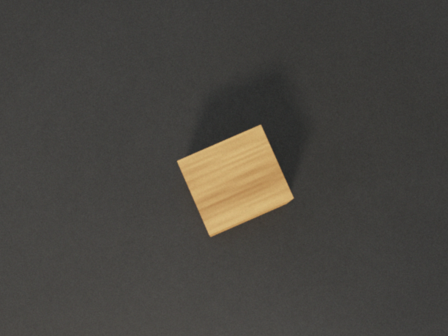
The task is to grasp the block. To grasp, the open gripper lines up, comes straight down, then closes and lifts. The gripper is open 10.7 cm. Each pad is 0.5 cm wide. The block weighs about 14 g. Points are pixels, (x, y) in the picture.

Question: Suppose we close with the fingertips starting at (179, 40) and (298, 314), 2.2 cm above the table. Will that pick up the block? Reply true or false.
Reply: true
